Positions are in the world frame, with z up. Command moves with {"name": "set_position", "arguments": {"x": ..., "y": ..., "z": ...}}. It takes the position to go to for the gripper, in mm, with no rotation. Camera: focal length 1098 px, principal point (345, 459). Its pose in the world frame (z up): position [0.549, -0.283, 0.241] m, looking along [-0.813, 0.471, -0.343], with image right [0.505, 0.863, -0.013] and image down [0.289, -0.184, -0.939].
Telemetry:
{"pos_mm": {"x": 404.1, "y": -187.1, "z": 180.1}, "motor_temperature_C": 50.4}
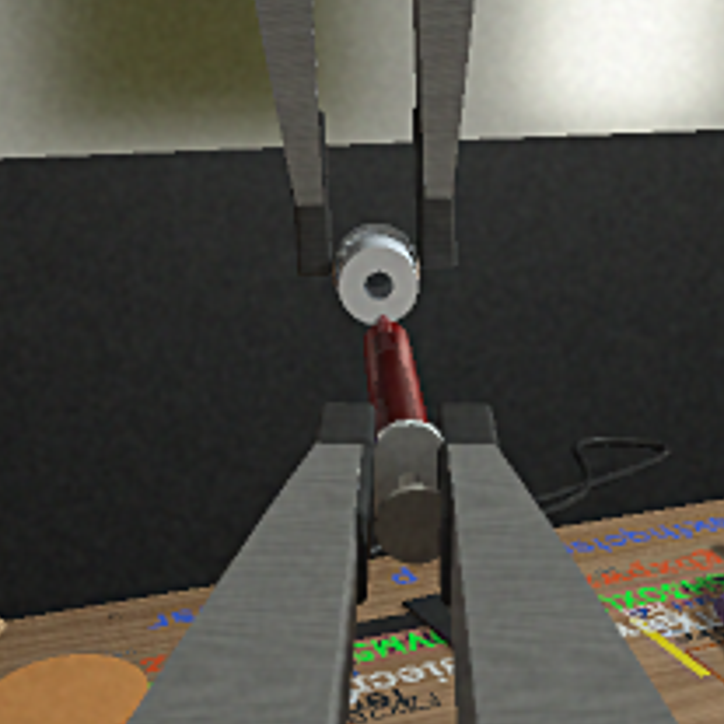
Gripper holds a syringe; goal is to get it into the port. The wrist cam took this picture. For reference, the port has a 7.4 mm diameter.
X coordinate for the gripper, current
404.1 mm

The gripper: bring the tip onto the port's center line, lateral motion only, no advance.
{"name": "set_position", "arguments": {"x": 404.3, "y": -186.9, "z": 181.5}}

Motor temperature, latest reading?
50.4 C
